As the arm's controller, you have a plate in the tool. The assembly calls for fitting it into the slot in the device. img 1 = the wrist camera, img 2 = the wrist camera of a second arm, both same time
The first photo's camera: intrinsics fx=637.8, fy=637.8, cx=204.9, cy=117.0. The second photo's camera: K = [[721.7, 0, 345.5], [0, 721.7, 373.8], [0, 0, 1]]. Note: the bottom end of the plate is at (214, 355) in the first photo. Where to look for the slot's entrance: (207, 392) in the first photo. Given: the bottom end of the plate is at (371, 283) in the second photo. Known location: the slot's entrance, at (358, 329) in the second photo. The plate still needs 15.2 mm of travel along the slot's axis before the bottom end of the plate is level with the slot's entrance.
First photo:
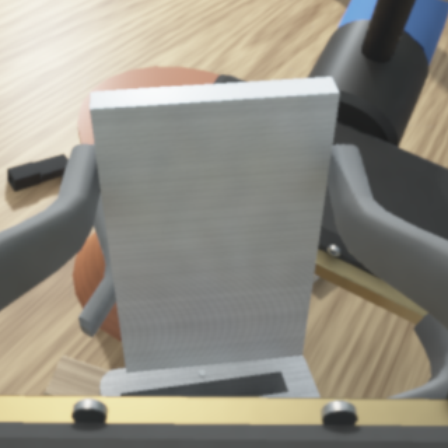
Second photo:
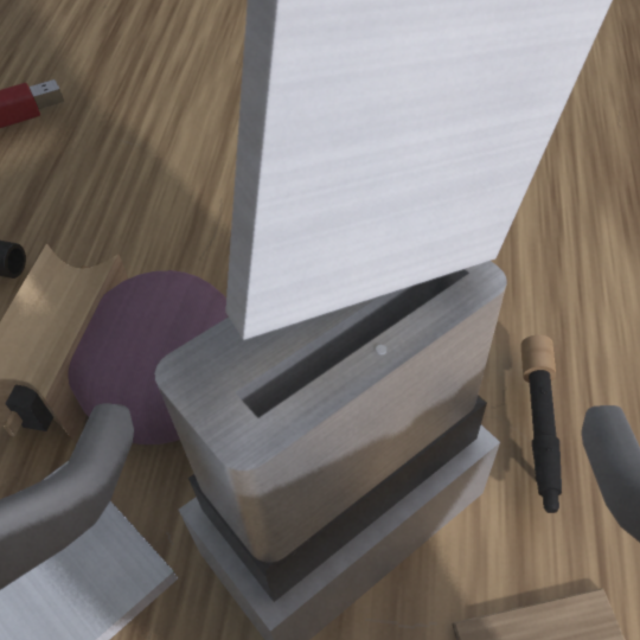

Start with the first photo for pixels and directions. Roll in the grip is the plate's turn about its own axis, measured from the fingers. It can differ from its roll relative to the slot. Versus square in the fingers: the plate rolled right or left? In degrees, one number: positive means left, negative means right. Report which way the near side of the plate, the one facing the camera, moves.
-7
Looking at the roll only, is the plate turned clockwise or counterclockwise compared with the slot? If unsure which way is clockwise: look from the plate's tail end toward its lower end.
clockwise
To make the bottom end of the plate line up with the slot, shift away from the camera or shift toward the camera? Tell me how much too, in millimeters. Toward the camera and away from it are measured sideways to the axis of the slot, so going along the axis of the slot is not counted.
toward, 2.4 mm
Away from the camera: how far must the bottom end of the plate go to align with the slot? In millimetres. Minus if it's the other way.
-2.4
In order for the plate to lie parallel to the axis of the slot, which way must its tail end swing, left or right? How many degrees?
right, 11°
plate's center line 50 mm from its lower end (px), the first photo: (214, 234)
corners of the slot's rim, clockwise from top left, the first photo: (120, 393), (281, 371), (288, 392), (124, 416)
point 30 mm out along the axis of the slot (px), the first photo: (228, 333)
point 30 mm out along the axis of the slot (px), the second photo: (359, 208)
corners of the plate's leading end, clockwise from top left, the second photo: (225, 312), (475, 237), (495, 259), (243, 340)
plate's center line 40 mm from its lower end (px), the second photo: (436, 55)
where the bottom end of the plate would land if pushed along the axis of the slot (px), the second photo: (370, 338)
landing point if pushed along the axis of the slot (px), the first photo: (203, 383)
